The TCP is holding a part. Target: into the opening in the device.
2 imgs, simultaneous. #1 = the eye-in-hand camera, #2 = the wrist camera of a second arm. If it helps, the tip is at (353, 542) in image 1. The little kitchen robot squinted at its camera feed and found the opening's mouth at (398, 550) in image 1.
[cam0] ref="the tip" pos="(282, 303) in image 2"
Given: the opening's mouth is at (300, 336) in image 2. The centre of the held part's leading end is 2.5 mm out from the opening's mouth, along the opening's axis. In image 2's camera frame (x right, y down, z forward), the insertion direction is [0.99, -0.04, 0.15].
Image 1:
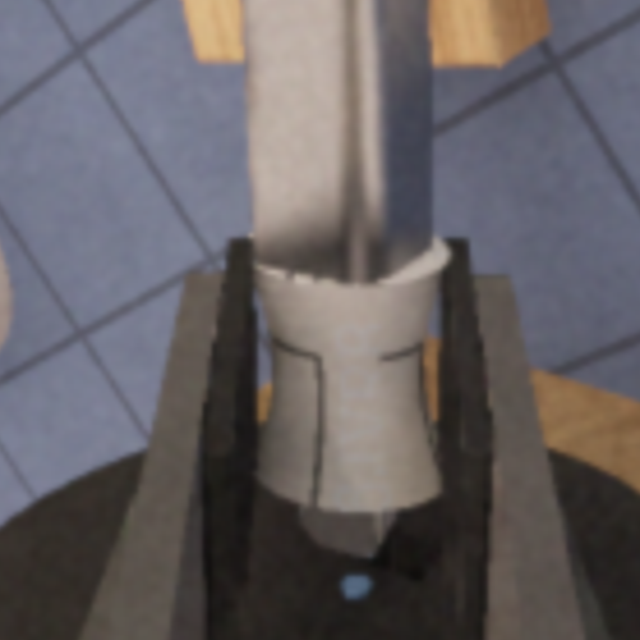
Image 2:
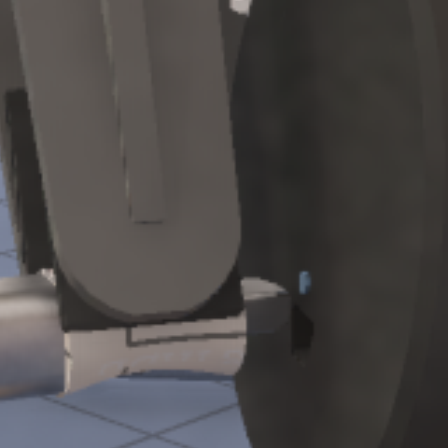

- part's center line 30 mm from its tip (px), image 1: (340, 131)
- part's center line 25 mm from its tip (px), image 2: (18, 337)
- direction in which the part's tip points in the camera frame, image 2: [0.98, -0.15, 0.15]
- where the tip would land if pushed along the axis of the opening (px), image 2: (308, 303)
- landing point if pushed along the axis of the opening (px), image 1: (355, 571)
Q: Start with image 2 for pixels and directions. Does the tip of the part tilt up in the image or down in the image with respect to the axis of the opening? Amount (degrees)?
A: up, 6°
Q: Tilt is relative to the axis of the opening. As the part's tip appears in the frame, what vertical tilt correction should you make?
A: Tip tilted down
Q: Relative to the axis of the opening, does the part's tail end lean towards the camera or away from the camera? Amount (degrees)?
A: towards, 1°
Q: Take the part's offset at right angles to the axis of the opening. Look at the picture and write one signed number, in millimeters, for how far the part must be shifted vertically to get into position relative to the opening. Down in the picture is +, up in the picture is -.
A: +3 mm
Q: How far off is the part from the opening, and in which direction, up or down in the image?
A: 3 mm up
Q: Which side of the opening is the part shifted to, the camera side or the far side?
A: The camera side, 2 mm.
